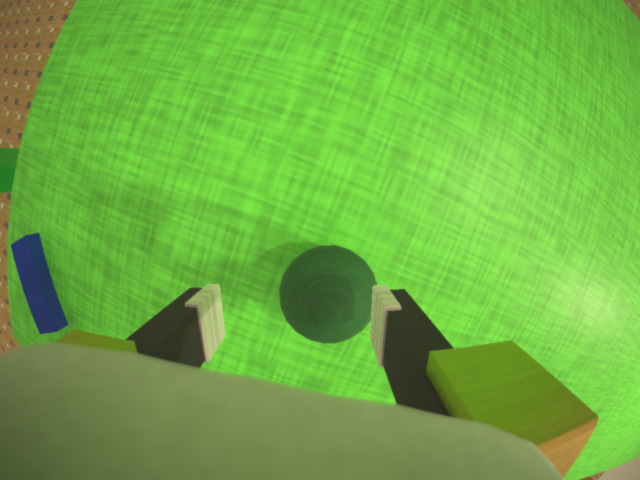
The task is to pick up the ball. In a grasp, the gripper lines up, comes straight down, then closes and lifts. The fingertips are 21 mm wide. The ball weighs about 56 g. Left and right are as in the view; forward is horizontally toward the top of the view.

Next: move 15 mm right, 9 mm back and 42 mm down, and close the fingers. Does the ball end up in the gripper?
Yes
